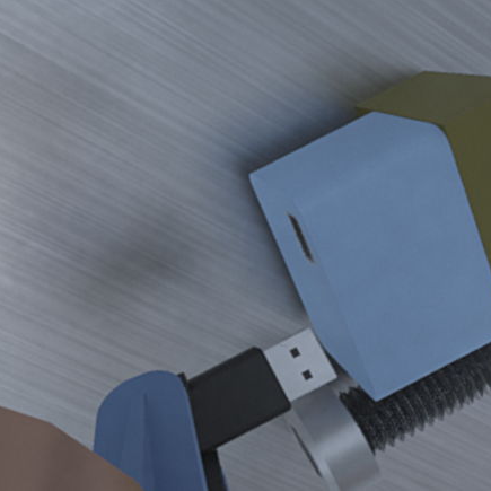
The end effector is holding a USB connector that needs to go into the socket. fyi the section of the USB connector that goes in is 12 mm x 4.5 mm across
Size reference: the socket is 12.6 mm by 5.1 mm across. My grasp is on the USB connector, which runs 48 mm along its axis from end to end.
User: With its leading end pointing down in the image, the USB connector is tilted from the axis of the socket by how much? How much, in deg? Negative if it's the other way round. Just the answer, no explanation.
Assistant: 0.0

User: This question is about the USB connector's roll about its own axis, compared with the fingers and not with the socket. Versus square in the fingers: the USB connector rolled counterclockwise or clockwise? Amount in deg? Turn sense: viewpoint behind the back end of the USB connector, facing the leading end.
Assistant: counterclockwise, 27.2 degrees

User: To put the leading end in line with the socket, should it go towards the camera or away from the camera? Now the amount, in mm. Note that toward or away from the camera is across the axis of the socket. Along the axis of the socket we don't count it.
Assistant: away, 4.7 mm

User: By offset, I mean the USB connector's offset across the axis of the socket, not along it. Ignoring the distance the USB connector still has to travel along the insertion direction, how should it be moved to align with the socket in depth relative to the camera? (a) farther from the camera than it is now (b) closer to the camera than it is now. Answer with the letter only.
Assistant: a

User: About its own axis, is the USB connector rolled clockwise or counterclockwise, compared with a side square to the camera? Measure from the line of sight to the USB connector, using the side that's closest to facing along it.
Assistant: clockwise

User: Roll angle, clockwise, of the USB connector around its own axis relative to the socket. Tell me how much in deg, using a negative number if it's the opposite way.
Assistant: -27.3
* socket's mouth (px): (301, 238)
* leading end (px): (321, 351)
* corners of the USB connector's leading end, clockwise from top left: (305, 326), (310, 326), (338, 377), (332, 375)
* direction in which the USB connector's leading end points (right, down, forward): [0.89, -0.45, 0.03]
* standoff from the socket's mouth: 10.1 mm
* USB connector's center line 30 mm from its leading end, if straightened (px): (201, 413)
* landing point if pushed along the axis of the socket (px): (361, 330)
